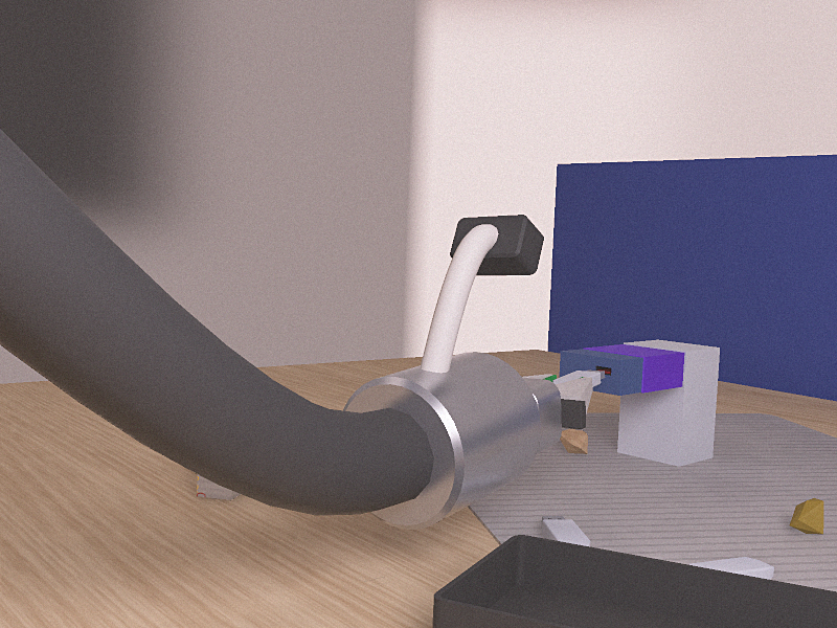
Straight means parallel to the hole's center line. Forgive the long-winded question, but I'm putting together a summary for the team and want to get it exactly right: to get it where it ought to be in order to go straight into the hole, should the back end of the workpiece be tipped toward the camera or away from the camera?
Away
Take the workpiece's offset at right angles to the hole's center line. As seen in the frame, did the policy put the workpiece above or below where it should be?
Below
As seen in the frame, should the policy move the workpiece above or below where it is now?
Above
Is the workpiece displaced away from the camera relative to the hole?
No
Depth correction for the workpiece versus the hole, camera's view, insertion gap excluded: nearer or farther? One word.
farther
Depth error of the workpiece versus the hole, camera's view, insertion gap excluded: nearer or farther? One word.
nearer
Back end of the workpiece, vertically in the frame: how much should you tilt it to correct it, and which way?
7.0°, up
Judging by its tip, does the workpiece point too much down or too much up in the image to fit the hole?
up
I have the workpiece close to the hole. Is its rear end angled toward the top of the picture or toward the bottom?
Bottom
